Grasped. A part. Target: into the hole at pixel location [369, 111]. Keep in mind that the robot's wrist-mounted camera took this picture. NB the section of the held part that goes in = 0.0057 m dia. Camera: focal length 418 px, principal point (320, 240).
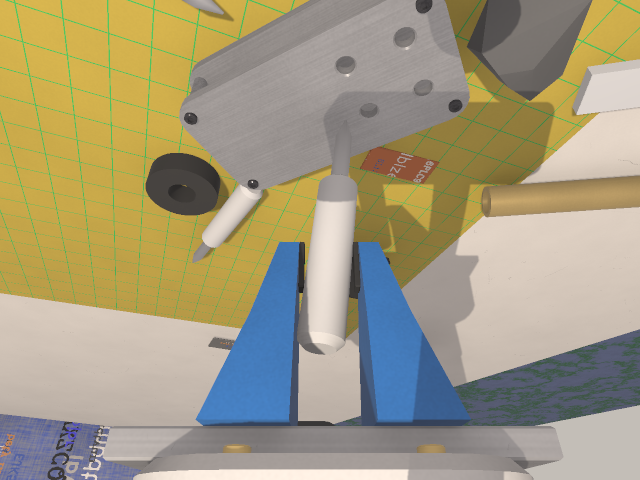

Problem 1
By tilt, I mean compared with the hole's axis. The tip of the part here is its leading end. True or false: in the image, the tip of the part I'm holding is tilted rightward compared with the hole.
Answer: True

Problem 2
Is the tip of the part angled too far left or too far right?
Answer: Too far right

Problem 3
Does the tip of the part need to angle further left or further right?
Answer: Further left

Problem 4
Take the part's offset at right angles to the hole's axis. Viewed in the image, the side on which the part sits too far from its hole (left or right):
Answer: Left

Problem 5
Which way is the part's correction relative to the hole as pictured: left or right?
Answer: Right

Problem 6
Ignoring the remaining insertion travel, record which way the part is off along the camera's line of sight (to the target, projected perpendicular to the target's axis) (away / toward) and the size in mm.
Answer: Away, 2.7 mm

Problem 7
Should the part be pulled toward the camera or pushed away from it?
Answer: pulled
